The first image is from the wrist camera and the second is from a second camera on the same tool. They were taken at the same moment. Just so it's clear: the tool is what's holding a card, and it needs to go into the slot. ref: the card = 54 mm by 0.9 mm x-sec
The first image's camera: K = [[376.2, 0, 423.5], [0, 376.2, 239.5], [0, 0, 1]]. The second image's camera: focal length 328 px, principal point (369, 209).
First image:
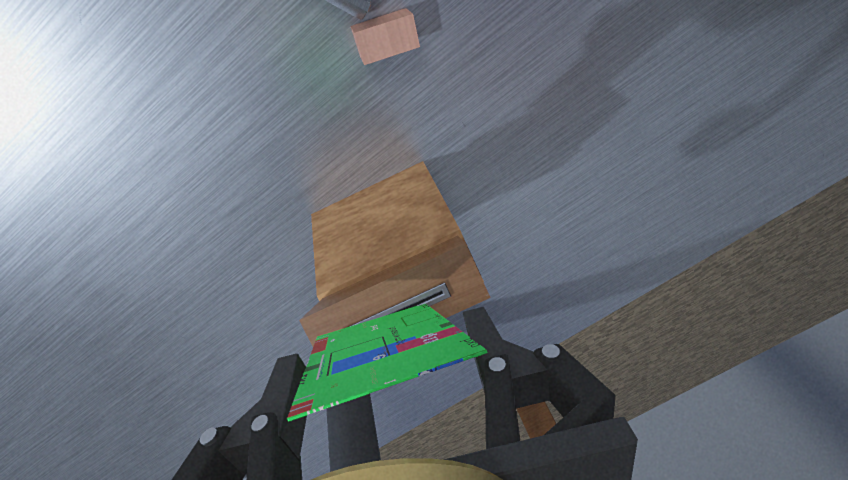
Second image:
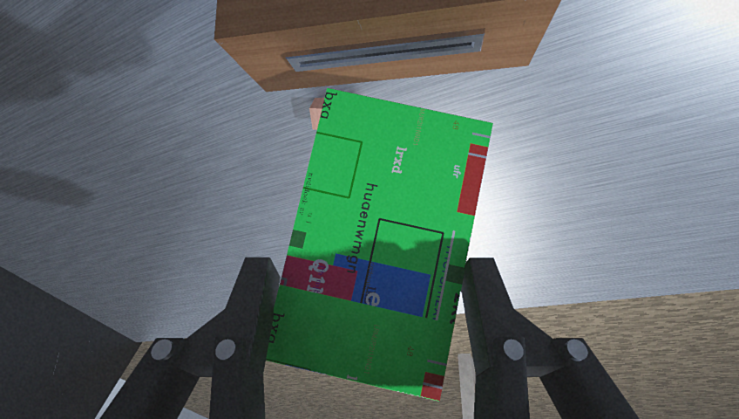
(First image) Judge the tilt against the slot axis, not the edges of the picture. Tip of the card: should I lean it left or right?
Right.
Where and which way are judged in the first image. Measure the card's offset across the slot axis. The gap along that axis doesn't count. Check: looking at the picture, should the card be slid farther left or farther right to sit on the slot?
Farther right
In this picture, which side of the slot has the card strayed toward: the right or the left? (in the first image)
It has strayed toward the left.
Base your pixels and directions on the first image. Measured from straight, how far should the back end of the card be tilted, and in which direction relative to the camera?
10°, away from the camera
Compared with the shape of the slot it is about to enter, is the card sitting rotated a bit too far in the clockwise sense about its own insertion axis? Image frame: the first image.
Yes
